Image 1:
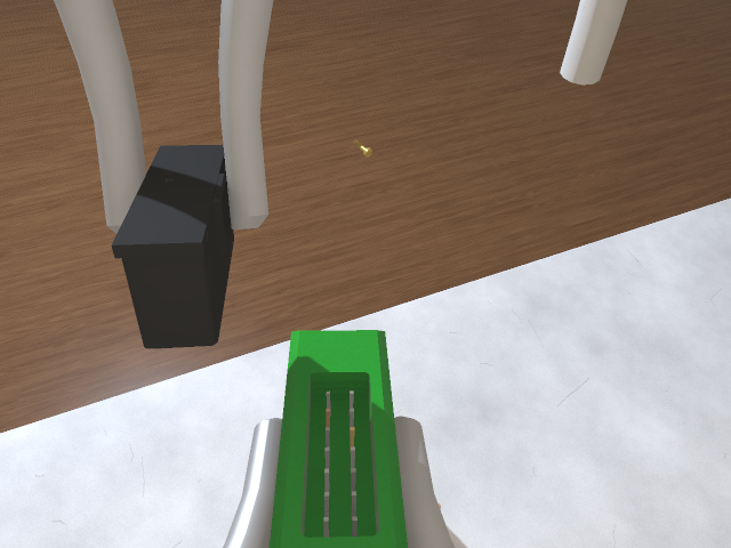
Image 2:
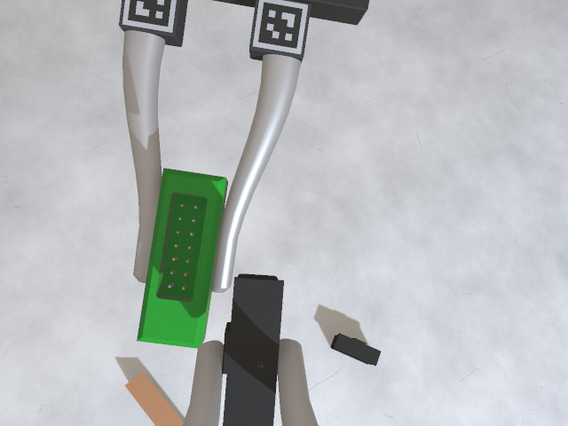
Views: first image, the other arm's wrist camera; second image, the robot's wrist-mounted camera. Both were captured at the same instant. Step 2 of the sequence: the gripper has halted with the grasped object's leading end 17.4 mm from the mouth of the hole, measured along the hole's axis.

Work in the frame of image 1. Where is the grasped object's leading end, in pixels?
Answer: (195, 285)

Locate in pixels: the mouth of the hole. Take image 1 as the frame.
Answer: (340, 442)

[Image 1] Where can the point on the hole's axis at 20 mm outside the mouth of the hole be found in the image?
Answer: (340, 349)

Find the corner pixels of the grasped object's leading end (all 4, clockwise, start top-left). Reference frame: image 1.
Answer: (177, 238), (235, 237), (217, 346), (142, 350)

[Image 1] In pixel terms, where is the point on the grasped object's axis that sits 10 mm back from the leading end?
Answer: (186, 235)

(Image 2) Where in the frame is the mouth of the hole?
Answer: (181, 247)

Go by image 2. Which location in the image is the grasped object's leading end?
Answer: (253, 335)

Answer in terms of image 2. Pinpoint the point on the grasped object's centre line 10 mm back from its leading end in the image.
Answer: (253, 344)

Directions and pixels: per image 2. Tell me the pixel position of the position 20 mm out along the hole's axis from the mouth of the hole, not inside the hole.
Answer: (169, 250)

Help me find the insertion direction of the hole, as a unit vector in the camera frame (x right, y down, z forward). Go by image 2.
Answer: [-0.07, 0.03, 1.00]

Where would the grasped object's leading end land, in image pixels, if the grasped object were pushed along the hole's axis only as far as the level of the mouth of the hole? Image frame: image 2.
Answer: (253, 321)

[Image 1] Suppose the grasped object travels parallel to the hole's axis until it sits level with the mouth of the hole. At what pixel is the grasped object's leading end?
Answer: (208, 361)

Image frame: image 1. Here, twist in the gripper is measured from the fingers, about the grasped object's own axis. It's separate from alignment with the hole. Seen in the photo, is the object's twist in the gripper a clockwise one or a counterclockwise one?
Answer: It's a clockwise twist.

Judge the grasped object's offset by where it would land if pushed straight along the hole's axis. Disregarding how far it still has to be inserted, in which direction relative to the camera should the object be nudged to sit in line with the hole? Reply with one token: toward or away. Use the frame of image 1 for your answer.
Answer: toward

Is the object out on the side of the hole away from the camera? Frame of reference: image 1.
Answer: Yes

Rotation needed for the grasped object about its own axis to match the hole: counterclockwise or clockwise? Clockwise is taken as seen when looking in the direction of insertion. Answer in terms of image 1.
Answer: clockwise

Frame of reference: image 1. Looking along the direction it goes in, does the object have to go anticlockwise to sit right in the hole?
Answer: No

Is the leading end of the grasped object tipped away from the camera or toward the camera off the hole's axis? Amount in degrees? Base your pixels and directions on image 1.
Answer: 0°

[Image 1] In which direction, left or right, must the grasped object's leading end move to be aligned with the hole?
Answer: right

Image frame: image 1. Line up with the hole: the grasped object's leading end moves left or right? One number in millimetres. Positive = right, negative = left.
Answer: +21.2

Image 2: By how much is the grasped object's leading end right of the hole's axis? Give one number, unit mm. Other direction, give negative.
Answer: +21.8

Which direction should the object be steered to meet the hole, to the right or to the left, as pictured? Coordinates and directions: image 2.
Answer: It should be steered to the left.
